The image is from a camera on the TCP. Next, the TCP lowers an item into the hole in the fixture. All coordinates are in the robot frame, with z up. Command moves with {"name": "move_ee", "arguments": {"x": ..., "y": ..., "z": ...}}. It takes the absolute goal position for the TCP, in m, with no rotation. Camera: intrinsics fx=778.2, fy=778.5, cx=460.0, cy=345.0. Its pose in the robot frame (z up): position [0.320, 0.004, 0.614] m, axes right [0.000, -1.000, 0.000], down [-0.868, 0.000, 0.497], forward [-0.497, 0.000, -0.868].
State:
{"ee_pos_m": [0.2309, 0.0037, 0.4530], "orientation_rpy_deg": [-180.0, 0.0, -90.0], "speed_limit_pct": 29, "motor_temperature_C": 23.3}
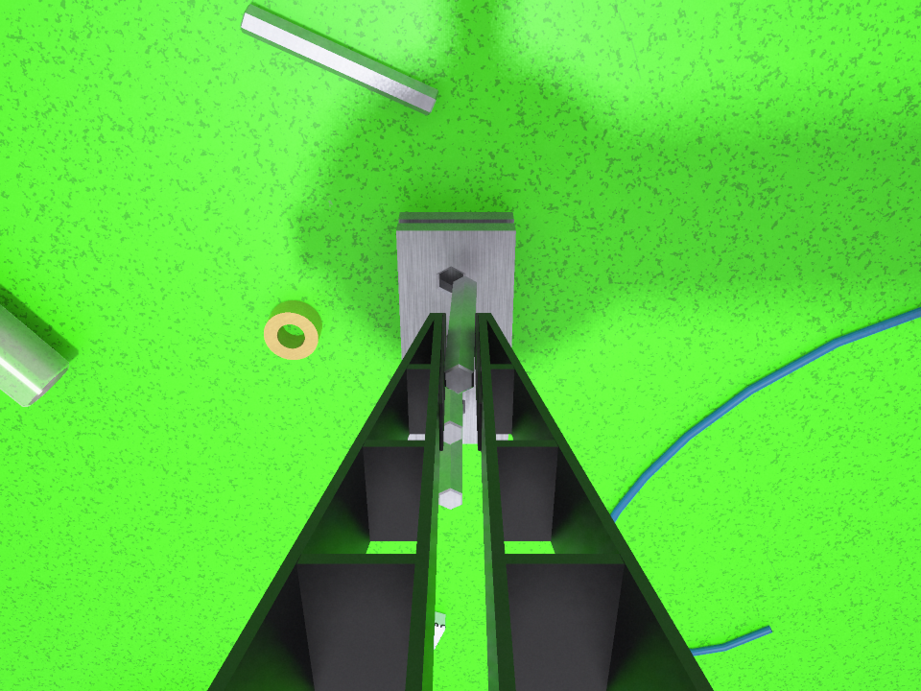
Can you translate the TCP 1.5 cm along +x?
{"name": "move_ee", "arguments": {"x": 0.2459, "y": 0.0037, "z": 0.4530}}
